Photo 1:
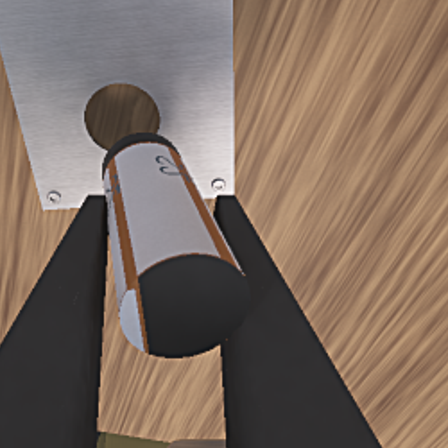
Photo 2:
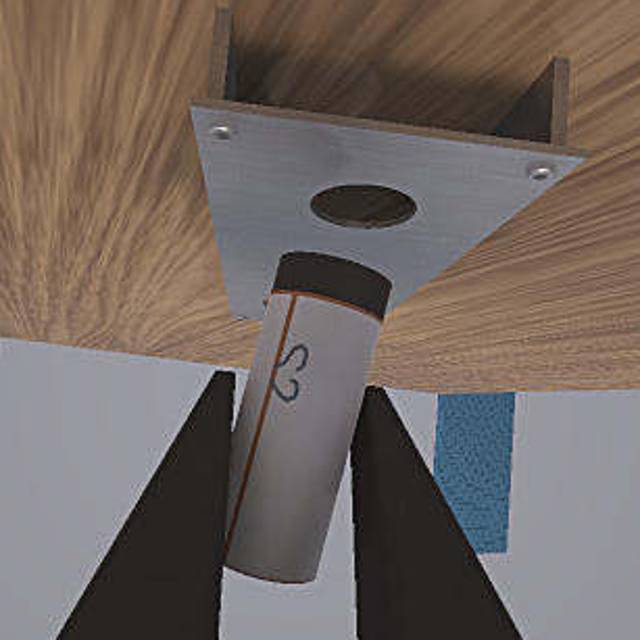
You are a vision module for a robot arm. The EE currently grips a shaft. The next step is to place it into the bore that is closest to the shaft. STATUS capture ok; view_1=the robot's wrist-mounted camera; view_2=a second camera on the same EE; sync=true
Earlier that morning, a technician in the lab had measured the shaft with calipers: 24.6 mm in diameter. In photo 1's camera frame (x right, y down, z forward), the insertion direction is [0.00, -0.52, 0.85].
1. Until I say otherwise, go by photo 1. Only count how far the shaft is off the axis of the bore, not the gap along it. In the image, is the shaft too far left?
No
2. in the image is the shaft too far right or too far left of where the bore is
too far right
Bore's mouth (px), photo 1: [122, 120]
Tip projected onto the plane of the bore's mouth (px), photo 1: [144, 144]
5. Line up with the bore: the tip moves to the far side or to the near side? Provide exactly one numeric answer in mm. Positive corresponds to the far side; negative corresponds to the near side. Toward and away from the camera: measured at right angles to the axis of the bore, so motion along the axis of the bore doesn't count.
-7.4
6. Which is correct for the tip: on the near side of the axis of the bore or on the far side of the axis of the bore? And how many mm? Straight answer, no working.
7.4 mm to the far side
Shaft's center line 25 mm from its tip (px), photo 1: [155, 210]
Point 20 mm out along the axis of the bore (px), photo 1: [117, 146]
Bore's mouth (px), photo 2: [362, 208]
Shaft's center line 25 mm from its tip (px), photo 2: [305, 386]
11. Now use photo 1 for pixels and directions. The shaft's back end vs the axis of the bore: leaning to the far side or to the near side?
Near side
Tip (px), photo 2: [335, 273]
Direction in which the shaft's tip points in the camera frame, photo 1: [-0.17, -0.46, 0.87]
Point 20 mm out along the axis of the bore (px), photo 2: [356, 292]
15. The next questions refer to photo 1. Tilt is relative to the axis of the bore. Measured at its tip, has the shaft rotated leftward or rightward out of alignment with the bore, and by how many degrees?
Leftward, 9°
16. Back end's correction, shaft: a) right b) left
b
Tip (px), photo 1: [142, 170]
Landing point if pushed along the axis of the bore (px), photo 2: [342, 188]
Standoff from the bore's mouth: 19.0 mm
